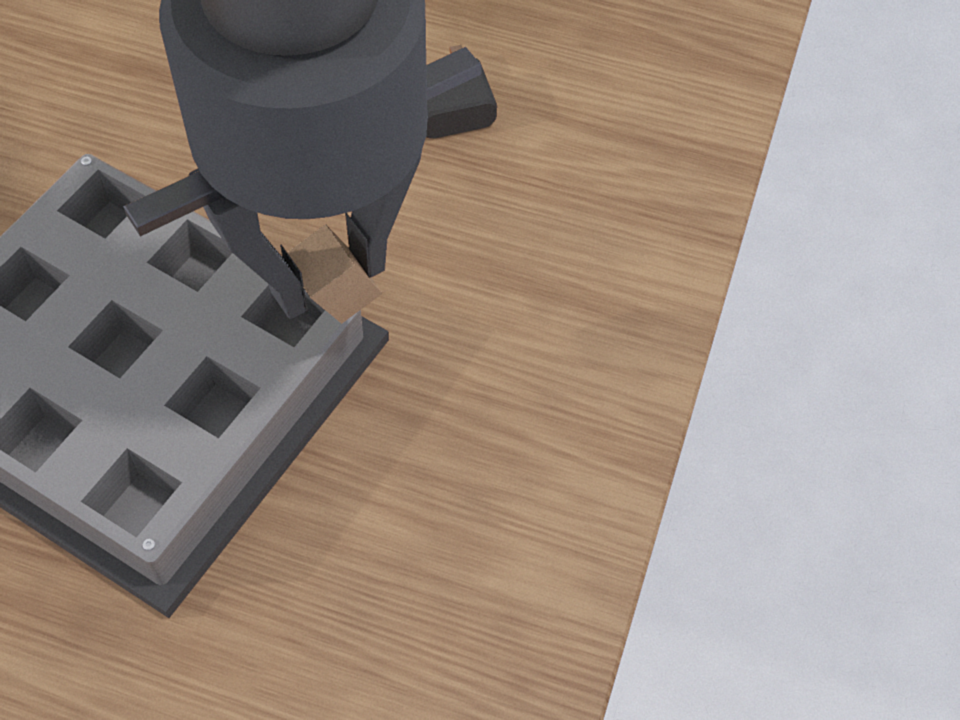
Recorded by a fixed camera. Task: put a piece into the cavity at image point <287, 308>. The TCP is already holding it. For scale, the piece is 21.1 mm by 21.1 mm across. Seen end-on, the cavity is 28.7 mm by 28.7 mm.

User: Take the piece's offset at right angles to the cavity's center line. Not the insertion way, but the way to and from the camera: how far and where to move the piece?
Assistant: 14 mm farther from the camera
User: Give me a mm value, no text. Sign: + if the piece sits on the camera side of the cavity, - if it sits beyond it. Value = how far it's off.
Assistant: 14
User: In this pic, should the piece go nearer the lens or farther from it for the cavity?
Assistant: Farther
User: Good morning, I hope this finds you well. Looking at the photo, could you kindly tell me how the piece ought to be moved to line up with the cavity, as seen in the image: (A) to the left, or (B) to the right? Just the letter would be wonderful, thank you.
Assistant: A
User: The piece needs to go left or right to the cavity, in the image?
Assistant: Left
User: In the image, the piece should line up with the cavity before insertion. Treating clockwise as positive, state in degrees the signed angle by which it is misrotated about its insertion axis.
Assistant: +24.5°
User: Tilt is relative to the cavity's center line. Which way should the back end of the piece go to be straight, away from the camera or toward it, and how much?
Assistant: Away from the camera, 15.9 degrees.
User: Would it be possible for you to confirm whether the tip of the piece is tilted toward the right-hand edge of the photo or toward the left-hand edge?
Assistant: It is tilted toward the right-hand edge.
